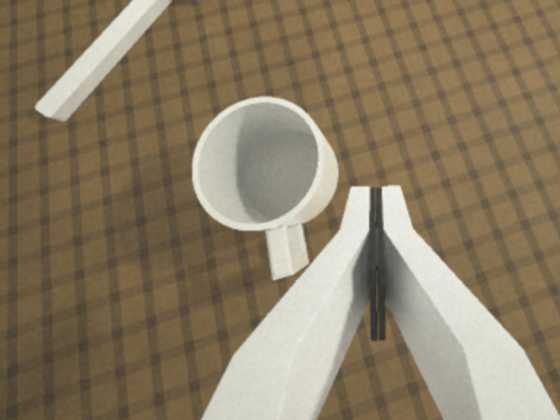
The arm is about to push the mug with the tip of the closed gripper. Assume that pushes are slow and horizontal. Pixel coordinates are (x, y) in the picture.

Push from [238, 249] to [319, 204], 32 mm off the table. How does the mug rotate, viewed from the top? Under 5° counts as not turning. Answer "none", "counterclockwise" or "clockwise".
counterclockwise
